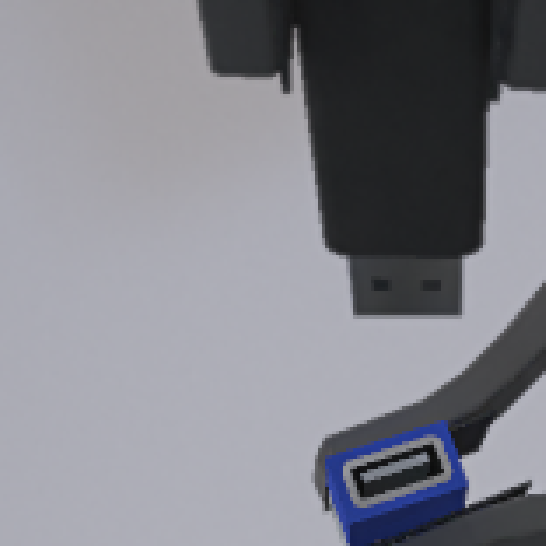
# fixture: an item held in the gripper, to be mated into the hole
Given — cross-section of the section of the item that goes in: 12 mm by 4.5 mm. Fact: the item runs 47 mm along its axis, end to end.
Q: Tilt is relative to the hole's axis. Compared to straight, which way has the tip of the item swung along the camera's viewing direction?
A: Toward the camera
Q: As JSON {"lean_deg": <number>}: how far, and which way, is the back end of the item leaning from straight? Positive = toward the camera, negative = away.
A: {"lean_deg": -11.1}
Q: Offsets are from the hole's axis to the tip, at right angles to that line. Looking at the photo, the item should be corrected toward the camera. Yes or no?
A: Yes
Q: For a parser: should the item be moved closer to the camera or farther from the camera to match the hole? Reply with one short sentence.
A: It should be moved closer to the camera.
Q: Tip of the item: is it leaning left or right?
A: Right.
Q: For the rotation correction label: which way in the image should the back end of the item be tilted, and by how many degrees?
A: Right, 4.0°
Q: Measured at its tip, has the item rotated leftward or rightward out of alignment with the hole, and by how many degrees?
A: Rightward, 4.0°
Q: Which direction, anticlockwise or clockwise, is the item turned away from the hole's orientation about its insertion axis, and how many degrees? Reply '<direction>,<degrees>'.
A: clockwise,20.5
